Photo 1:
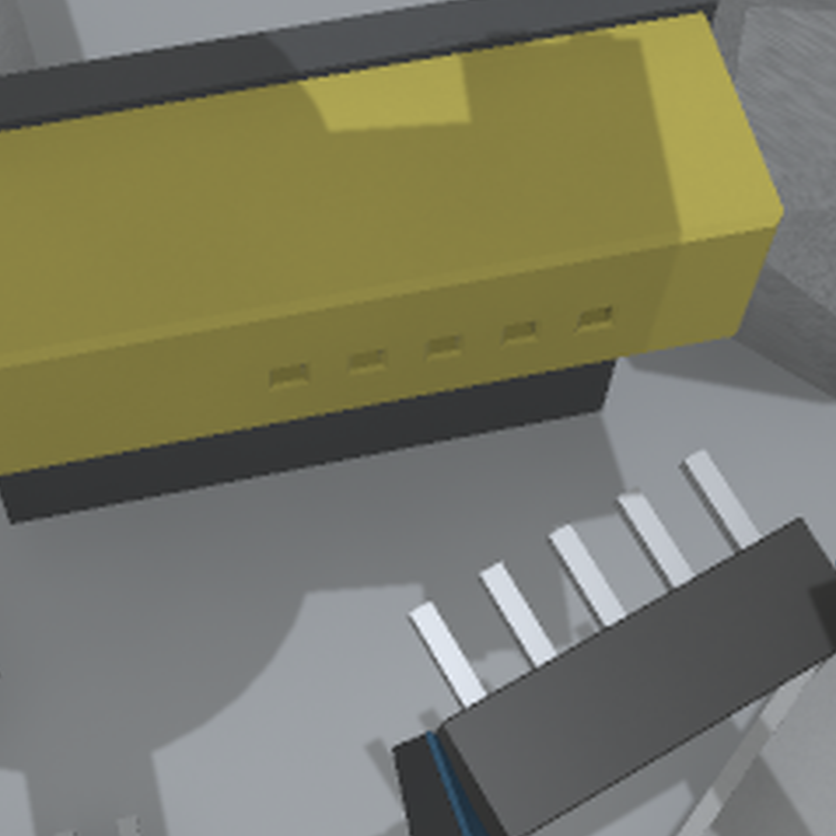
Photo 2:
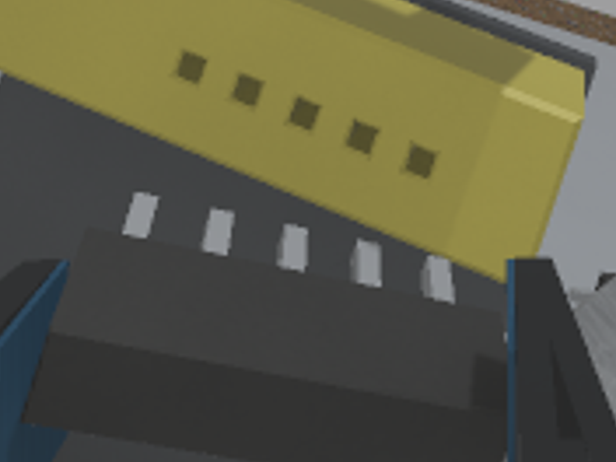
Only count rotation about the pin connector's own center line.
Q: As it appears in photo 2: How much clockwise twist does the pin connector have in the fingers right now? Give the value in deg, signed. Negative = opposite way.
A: +19
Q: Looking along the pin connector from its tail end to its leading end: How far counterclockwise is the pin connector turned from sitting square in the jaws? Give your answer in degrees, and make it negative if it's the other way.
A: -19
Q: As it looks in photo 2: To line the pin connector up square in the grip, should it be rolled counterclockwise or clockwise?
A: counterclockwise
